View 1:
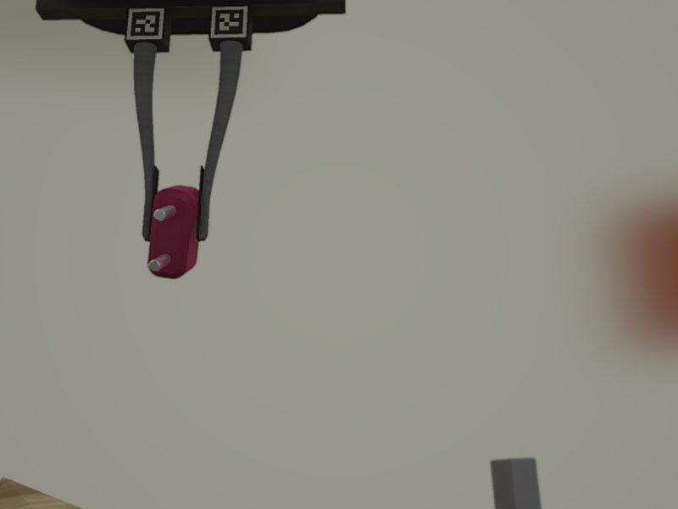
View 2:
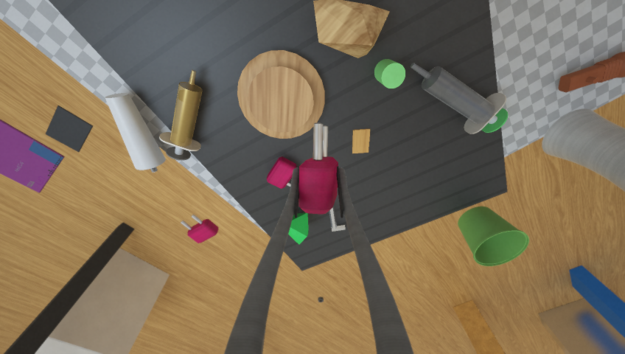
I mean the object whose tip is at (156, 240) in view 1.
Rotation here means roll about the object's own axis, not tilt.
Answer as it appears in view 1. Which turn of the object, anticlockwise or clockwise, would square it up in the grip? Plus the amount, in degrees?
Anticlockwise, 9 deg
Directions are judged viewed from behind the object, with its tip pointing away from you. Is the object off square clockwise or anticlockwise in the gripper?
Anticlockwise
